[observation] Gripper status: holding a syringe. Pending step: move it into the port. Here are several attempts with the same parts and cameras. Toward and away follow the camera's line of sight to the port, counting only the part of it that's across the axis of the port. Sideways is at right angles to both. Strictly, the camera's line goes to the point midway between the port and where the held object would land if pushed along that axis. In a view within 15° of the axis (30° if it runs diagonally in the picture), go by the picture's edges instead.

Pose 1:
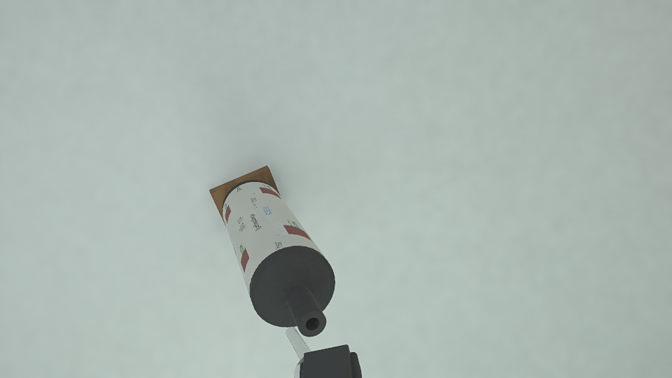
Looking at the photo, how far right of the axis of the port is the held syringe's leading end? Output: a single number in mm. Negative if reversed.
-6.9
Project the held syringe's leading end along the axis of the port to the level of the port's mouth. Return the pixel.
(286, 322)
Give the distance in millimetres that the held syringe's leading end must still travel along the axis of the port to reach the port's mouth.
4.8 mm

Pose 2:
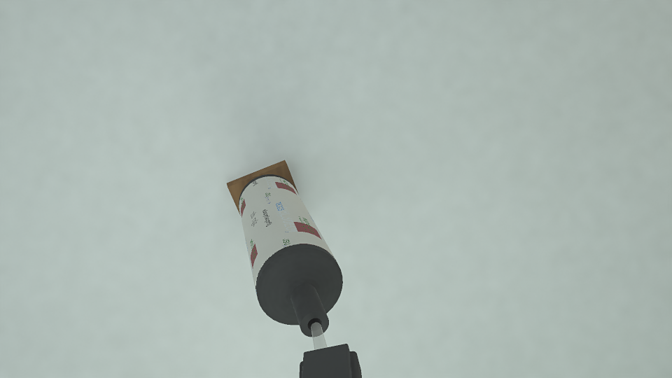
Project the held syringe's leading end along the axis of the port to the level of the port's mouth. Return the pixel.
(314, 321)
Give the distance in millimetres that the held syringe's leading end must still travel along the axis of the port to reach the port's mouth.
2.7 mm

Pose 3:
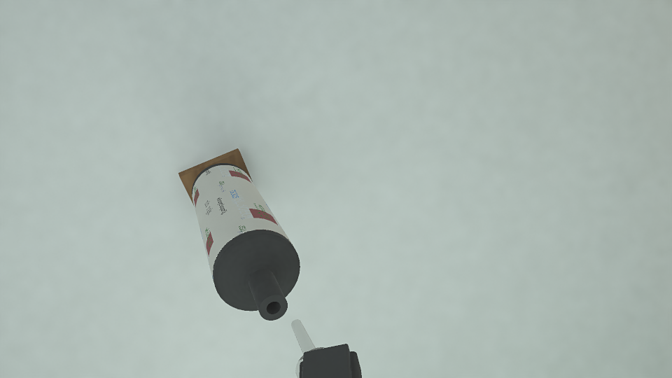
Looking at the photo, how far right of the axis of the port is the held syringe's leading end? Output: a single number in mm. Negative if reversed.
4.1
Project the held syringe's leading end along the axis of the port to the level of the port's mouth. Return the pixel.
(287, 305)
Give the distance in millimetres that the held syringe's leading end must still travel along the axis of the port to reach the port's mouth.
9.9 mm

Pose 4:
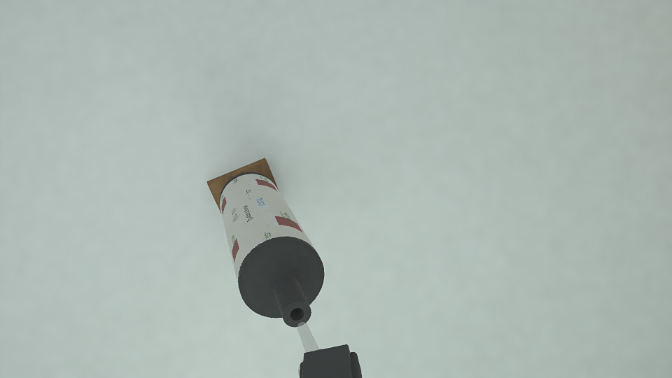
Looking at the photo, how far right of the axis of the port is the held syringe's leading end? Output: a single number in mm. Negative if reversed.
0.0
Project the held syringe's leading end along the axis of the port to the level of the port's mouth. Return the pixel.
(297, 314)
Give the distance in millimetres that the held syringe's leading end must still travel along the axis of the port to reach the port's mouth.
6.7 mm

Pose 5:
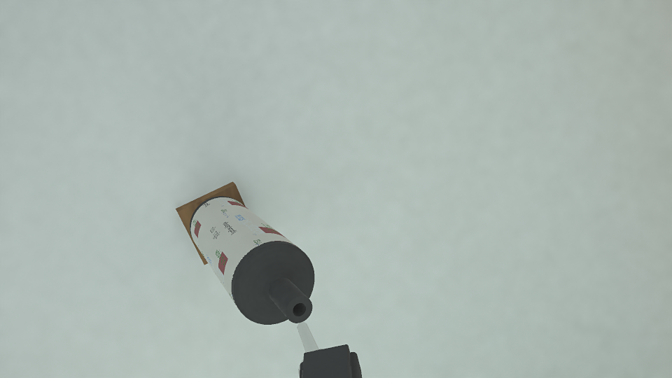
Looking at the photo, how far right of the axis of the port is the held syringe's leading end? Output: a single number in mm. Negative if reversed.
-2.8
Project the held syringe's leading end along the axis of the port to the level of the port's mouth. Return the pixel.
(290, 313)
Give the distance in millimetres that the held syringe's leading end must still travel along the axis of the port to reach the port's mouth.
9.5 mm

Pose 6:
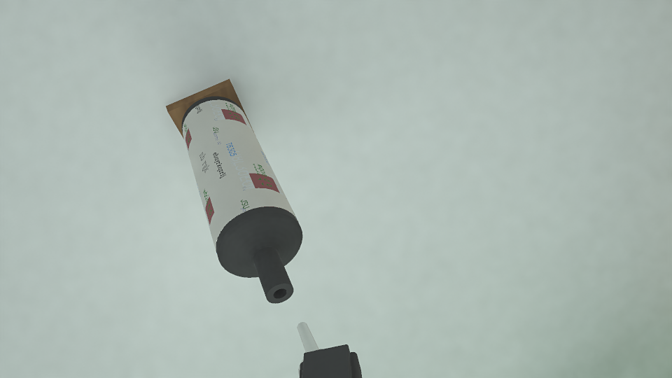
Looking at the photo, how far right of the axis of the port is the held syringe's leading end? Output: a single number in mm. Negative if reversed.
2.5
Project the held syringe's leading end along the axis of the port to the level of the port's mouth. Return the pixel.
(287, 290)
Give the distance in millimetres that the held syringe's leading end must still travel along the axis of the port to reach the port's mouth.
14.5 mm

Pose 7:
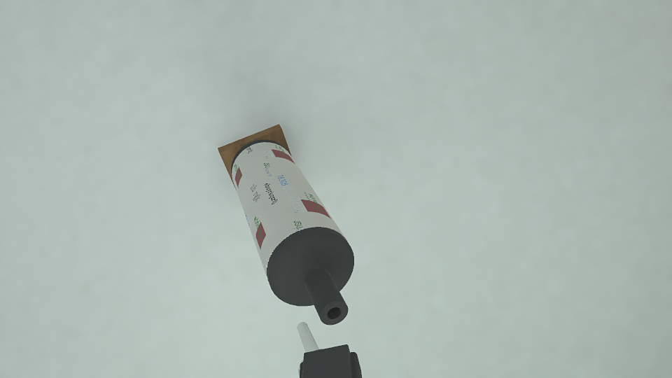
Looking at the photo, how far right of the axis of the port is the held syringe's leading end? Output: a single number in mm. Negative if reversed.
-10.3
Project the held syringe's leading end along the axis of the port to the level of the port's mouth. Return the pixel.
(301, 325)
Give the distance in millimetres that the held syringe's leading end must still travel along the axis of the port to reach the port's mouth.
0.4 mm

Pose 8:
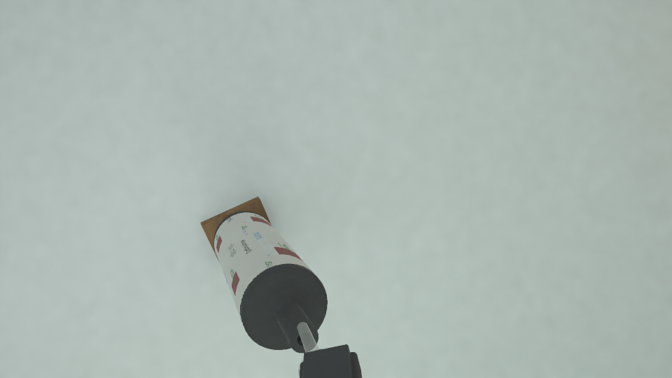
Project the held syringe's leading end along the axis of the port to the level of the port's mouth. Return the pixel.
(300, 324)
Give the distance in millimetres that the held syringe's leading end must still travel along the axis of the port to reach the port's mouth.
1.5 mm
